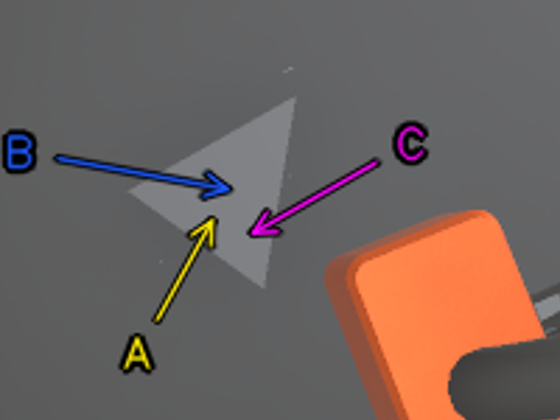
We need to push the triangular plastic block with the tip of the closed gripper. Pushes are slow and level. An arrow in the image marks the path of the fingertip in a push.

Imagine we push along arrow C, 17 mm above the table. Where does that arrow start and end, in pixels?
From (376, 162) to (253, 233)

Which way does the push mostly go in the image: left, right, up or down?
left

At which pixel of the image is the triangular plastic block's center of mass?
(228, 190)

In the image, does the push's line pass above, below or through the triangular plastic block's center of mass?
Below it

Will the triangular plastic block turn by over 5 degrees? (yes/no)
yes
